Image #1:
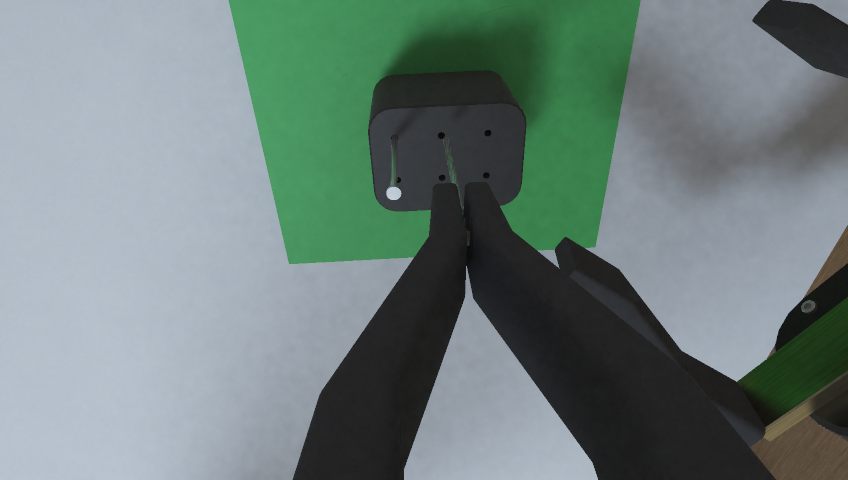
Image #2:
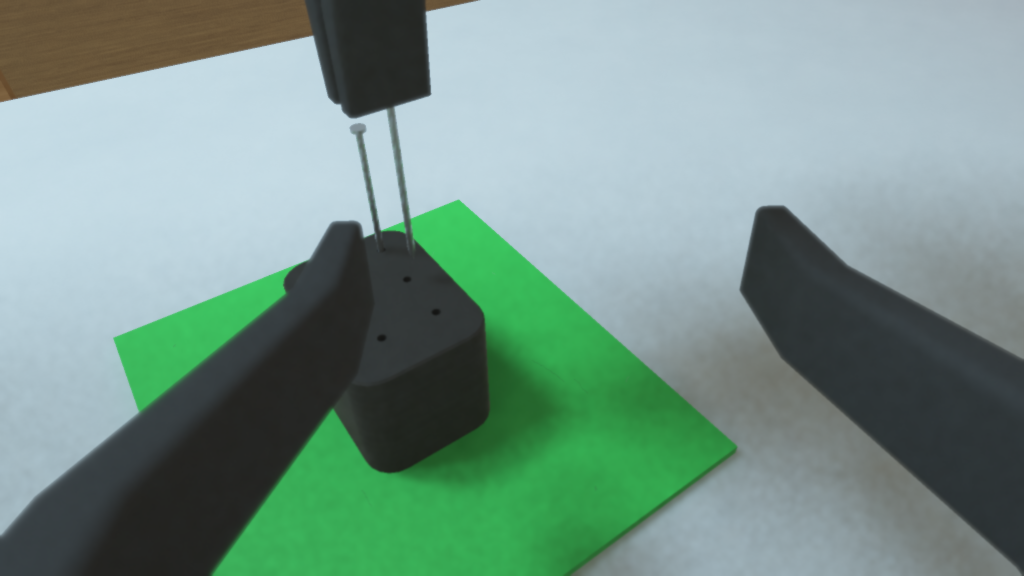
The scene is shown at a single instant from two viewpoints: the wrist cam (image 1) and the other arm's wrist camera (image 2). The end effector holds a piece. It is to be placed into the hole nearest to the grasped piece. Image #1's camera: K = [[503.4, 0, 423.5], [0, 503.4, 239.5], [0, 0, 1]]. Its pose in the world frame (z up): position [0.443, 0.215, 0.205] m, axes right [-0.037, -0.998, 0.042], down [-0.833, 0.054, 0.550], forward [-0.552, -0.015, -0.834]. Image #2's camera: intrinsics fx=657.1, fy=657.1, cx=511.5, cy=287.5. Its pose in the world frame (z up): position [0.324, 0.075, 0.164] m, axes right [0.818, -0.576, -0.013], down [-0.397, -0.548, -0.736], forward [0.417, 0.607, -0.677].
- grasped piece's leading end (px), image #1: [445, 136]
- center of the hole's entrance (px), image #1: [441, 135]
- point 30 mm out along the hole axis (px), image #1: [448, 174]
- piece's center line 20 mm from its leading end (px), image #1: [450, 162]
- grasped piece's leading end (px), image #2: [413, 259]
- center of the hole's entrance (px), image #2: [407, 279]
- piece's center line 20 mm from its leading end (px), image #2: [404, 198]
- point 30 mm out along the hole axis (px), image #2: [392, 189]
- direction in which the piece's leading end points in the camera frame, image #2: [0.01, 0.74, 0.68]
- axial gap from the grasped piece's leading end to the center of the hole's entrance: 6.8 mm
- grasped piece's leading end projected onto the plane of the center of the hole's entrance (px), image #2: [415, 277]
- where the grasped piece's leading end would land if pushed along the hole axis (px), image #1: [443, 129]
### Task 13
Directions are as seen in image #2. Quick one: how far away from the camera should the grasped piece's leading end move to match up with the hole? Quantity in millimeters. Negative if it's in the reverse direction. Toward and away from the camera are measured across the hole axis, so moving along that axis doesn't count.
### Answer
-0.2
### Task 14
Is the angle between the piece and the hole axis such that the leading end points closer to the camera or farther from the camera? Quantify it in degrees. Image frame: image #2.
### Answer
0°
